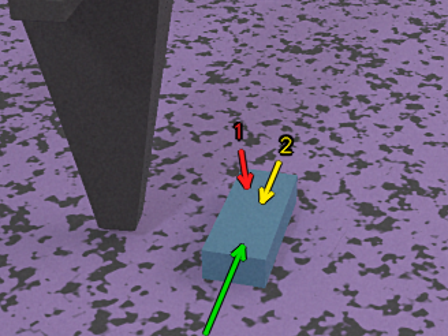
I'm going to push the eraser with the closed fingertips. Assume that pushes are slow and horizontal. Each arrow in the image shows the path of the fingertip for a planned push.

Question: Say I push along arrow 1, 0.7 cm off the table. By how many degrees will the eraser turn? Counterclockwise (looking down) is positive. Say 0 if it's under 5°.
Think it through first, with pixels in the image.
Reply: The push goes from (241, 151) to (246, 186).
In the image, it goes mostly down.
The center of mass is at (252, 224).
The push's line passes through the center of mass.
Pushing down, through the center of mass, slides it with almost no turn.
Answer: 0
